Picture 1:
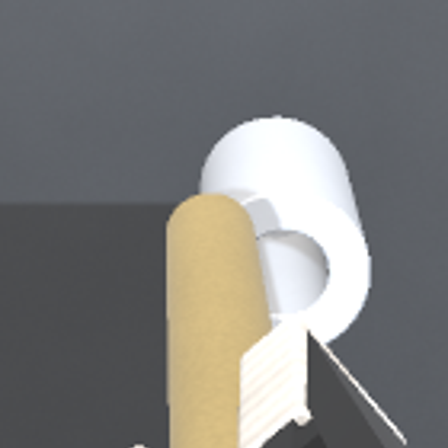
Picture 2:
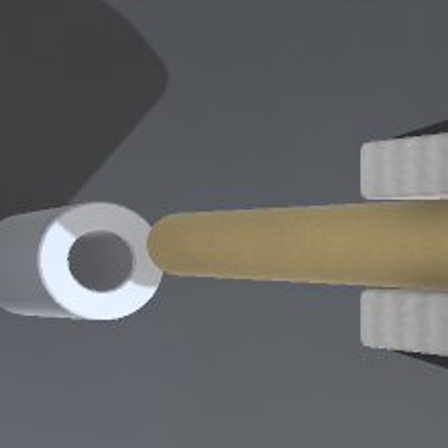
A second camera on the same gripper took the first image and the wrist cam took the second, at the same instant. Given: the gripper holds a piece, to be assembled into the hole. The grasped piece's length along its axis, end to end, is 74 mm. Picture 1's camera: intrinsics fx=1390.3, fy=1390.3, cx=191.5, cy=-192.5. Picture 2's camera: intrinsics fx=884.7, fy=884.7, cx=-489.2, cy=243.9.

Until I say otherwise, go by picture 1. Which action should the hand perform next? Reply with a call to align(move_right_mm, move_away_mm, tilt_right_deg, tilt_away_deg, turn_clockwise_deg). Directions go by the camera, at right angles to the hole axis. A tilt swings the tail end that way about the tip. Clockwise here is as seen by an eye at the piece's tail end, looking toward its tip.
align(9.1, 7.3, -2, 2, 0)
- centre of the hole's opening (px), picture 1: [284, 274]
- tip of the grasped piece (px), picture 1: [210, 236]
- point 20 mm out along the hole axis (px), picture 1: [294, 352]
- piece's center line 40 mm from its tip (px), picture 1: [226, 399]
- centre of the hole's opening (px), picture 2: [101, 260]
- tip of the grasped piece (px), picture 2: [180, 244]
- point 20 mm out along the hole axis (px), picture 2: [169, 256]
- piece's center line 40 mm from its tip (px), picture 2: [371, 244]
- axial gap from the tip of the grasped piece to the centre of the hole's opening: 4.0 mm
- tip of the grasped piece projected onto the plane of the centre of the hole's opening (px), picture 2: [166, 245]
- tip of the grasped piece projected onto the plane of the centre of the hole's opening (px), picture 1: [210, 223]
